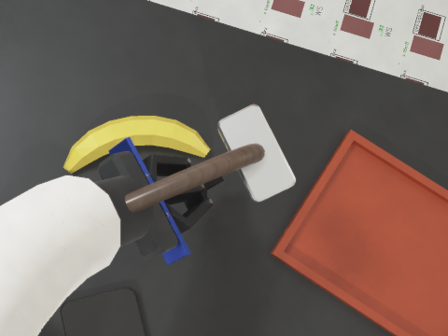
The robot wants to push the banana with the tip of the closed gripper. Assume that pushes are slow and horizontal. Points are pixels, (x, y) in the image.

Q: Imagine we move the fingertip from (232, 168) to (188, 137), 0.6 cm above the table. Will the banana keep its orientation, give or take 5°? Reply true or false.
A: false
